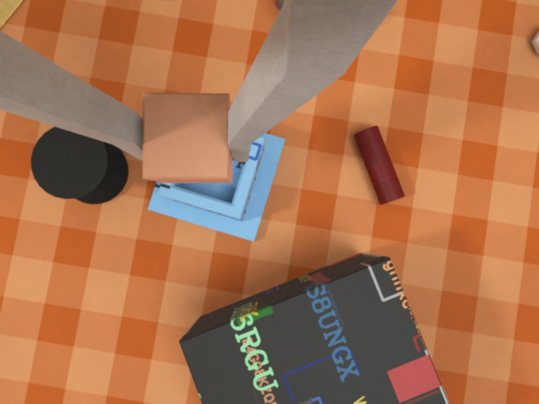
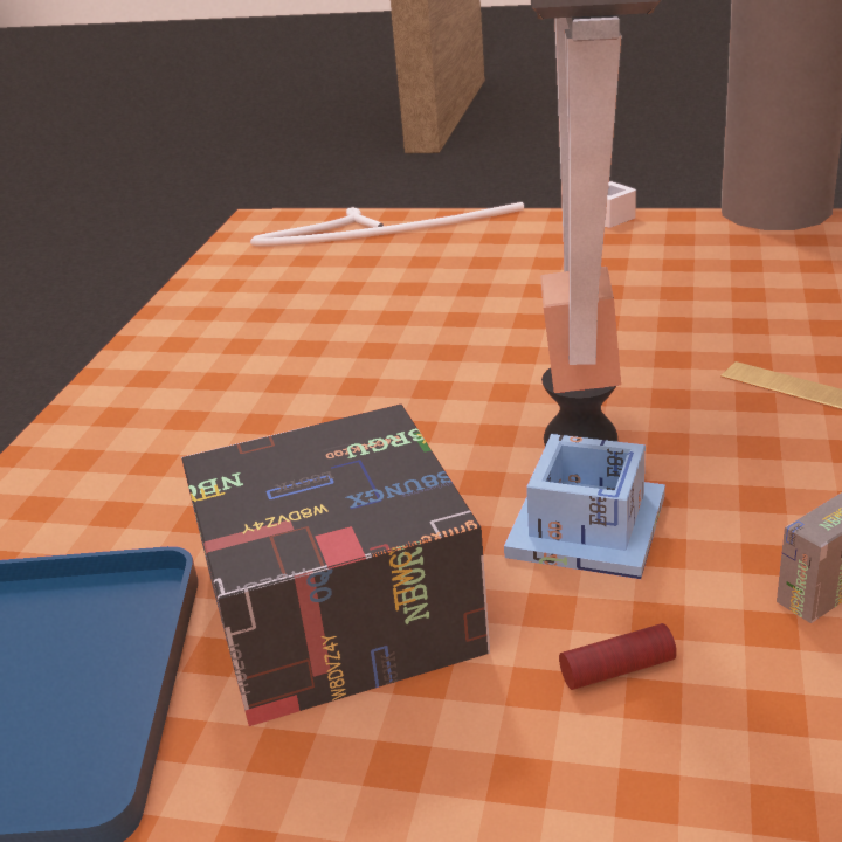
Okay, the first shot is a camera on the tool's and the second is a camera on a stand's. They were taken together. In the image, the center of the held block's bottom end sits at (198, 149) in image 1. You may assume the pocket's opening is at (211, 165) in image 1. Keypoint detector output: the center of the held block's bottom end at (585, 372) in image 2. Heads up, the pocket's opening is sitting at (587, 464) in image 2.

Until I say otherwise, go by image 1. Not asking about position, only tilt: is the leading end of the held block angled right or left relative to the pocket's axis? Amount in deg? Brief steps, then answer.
Leading end at (198, 149)
30 mm back along its center line: (188, 138)
If it were straight, that would be at (184, 130)
The difference has a component of 4.2 px right
At about 3.35 px/mm, that's 4.2 / 3.35 = 1.3 mm
Its top leans asin(1.3 / 30) = 2° that way, so its leading end points left
Answer: 2 deg left

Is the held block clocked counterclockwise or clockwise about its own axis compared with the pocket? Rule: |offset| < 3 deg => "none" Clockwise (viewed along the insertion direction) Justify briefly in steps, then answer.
Across its leading end, its midline runs from (166, 149) to (230, 149)
Matched to the pocket, that would run from (167, 139) to (229, 158)
So it's rolled about 17° counterclockwise
Answer: counterclockwise

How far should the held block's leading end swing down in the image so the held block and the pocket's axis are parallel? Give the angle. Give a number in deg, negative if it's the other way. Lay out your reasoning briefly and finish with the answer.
Leading end at (198, 149)
30 mm back along its center line: (188, 138)
If it were straight, that would be at (184, 130)
The difference has a component of 8.5 px down in the image
At about 3.3 px/mm, that's 8.5 / 3.3 = 2.6 mm
Its top leans asin(2.6 / 30) = 5° that way, so its leading end points up in the image
Answer: 5
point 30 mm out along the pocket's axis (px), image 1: (203, 154)
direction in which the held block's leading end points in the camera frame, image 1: [-0.05, -0.01, 1.00]
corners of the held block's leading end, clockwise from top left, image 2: (552, 360), (613, 353), (619, 385), (556, 393)
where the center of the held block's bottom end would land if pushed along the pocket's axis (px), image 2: (586, 464)
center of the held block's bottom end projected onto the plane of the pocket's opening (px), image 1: (211, 166)
